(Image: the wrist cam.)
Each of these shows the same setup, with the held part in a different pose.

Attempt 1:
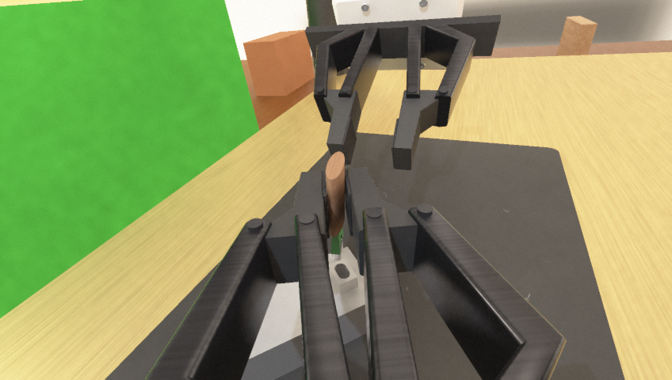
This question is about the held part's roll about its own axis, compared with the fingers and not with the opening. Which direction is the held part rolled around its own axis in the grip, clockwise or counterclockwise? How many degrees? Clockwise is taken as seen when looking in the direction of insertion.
Clockwise, 13.2°
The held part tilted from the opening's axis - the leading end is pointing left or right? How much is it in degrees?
Left, 4.9°
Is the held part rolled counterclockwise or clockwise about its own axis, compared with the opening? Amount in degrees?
Clockwise, 33.0°
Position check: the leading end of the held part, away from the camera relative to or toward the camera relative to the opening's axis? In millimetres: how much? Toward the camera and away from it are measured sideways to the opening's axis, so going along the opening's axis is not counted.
Away, 3 mm
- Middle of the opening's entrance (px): [342, 270]
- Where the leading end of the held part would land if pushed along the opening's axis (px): [339, 266]

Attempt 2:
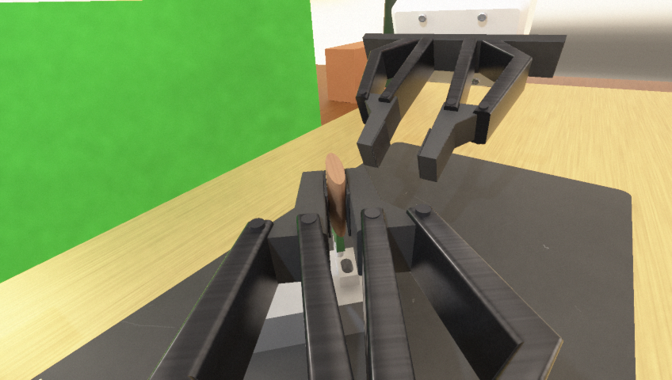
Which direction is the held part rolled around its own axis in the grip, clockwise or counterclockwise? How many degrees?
Counterclockwise, 6.3°
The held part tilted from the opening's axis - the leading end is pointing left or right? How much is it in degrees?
Left, 1.1°
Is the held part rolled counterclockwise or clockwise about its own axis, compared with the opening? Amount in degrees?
Counterclockwise, 0.8°
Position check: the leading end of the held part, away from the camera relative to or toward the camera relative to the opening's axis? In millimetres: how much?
Away, 1 mm
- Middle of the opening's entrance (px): [346, 265]
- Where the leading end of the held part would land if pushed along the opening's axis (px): [339, 264]

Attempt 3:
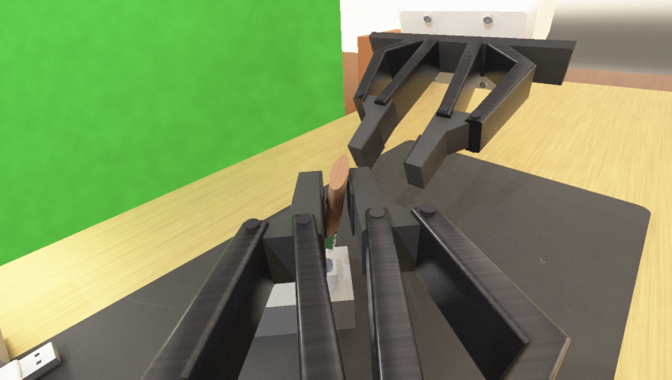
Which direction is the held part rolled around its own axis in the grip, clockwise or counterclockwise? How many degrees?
Clockwise, 17.0°
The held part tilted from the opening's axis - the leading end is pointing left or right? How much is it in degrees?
Left, 7.0°
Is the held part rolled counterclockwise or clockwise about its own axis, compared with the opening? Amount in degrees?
Clockwise, 15.5°
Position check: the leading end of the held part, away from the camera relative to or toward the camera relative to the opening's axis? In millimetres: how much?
0 mm
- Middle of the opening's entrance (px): [327, 265]
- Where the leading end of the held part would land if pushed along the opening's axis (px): [331, 264]

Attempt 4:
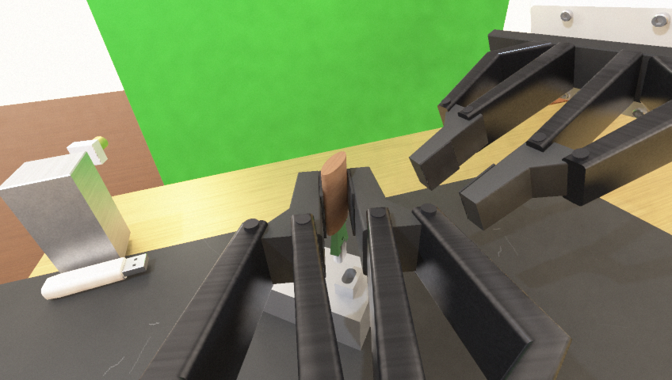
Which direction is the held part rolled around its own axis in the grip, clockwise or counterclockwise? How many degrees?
Clockwise, 25.7°
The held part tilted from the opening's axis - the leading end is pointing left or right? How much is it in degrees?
0.0°
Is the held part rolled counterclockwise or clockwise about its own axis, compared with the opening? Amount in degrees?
Counterclockwise, 2.7°
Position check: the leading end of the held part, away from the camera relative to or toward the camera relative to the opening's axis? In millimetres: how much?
Away, 1 mm
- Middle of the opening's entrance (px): [349, 275]
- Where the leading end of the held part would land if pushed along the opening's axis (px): [341, 275]

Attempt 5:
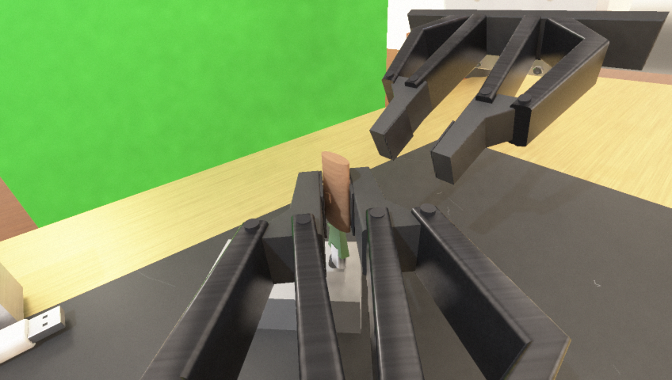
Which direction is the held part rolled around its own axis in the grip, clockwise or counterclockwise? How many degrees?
Counterclockwise, 23.8°
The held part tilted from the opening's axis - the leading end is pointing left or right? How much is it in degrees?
Left, 1.4°
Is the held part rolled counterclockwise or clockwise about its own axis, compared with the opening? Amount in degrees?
Counterclockwise, 32.7°
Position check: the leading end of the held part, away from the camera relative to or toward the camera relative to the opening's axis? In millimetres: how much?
Toward, 3 mm
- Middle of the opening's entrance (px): [335, 260]
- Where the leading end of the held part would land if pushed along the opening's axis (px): [339, 265]

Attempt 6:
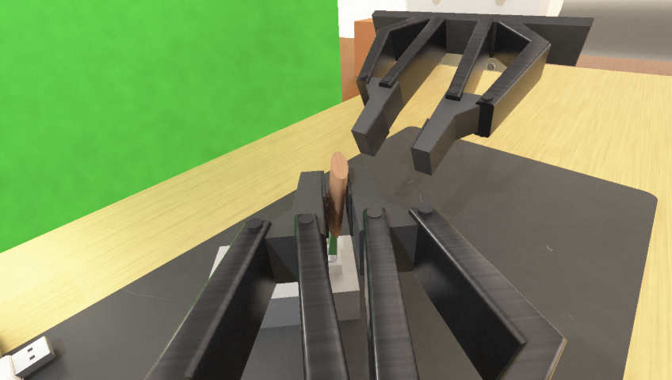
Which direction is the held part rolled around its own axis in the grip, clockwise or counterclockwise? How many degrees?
Clockwise, 0.1°
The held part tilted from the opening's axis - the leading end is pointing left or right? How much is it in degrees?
Left, 7.3°
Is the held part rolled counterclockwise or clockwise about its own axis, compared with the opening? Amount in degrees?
0.0°
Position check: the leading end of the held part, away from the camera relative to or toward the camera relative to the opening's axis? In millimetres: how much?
Toward, 4 mm
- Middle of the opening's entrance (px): [331, 254]
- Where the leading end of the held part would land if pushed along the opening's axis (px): [331, 261]
